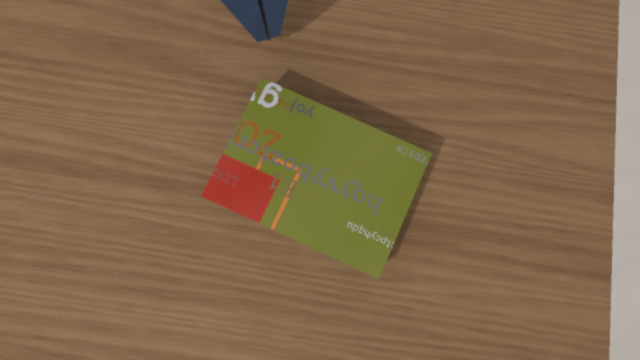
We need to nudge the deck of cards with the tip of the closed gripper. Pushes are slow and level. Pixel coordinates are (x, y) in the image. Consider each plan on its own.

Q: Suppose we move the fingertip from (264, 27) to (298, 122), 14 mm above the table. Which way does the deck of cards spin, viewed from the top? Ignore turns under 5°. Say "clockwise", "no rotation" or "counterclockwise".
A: counterclockwise

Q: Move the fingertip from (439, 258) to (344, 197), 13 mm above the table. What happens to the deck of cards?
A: It slides along with almost no turn.

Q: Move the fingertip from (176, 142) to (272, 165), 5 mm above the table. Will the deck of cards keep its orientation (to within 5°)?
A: Yes

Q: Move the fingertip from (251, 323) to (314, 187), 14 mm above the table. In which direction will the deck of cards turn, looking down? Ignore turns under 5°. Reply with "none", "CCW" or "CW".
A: none

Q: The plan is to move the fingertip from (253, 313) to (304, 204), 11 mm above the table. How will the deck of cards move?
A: It slides along with almost no turn.

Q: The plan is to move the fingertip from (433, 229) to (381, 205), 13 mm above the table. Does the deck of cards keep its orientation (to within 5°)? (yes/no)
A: yes

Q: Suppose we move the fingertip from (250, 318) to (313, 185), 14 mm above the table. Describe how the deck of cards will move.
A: It slides along with almost no turn.

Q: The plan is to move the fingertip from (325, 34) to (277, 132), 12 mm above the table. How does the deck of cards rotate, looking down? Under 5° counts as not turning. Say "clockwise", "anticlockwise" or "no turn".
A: anticlockwise

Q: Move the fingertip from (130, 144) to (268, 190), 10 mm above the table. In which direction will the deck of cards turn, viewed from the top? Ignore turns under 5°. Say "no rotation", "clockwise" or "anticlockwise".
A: anticlockwise

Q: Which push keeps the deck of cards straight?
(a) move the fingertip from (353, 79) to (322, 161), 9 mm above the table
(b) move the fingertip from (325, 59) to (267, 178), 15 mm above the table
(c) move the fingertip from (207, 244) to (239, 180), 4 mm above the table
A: (a)
